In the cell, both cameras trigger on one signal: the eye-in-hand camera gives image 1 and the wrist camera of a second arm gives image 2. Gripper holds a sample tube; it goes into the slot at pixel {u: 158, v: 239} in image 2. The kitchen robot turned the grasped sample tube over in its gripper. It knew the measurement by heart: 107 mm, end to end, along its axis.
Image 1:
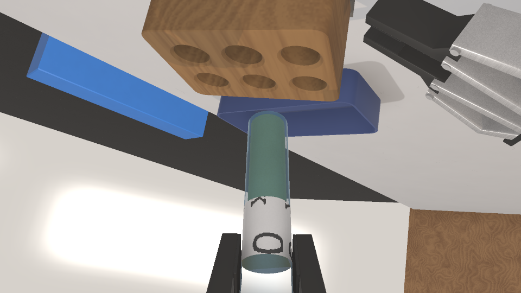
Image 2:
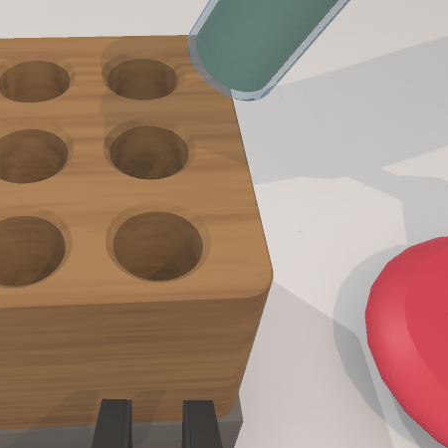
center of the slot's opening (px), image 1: (300, 58)
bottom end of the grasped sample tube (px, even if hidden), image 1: (267, 123)
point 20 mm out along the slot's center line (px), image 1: (295, 88)
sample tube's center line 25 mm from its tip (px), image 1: (267, 159)
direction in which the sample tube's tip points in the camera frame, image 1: [0.02, -0.78, 0.62]
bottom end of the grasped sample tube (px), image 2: (230, 61)
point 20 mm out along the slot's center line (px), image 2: (160, 186)
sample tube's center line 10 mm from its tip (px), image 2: (254, 28)
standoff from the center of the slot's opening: 48 mm
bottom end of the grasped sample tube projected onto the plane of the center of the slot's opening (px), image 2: (208, 215)
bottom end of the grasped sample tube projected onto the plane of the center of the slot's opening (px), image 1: (281, 45)
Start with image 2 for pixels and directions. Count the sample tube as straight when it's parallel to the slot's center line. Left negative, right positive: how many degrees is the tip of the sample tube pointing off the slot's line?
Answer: -22.2°
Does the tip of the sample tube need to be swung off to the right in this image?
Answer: Yes.
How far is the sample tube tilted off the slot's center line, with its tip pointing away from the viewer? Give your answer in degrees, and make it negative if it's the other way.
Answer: 11.3
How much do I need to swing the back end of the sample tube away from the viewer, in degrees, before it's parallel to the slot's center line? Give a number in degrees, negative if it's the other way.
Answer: 11.3
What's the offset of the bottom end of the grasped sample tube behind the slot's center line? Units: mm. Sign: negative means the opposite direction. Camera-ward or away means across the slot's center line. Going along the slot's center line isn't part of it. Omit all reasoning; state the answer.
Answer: 11
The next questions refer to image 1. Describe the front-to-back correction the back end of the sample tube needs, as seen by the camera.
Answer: Leaning away from the camera
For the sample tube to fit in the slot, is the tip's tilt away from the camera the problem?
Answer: Yes
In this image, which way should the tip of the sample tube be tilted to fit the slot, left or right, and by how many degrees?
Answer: Right, 7.9 degrees
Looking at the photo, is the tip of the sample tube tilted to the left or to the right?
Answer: To the left.
